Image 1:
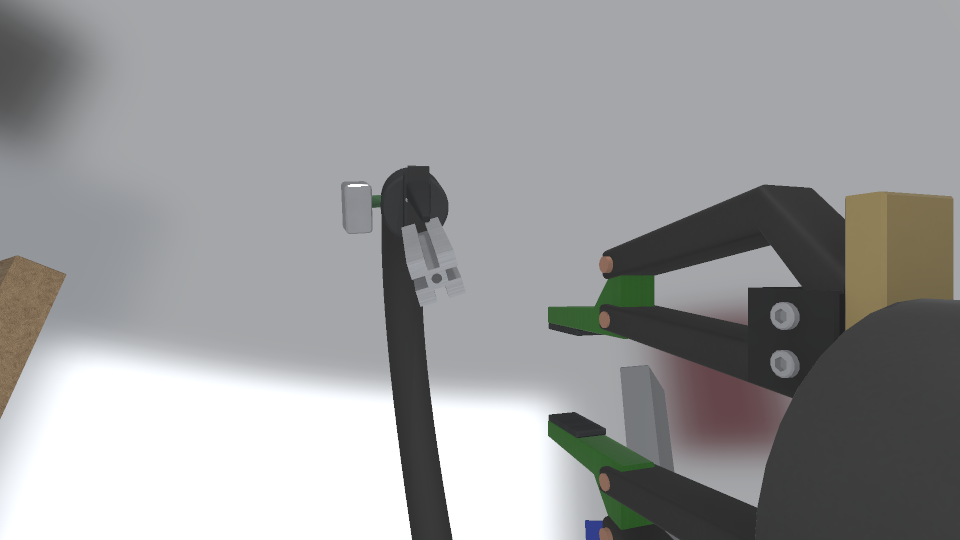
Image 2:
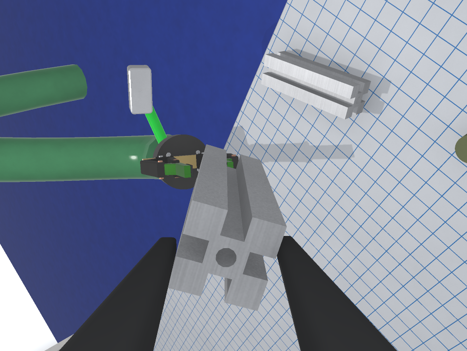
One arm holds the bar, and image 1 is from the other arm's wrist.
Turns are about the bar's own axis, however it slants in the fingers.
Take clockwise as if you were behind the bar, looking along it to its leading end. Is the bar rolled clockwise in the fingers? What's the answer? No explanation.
yes

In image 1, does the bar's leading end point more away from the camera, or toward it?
toward
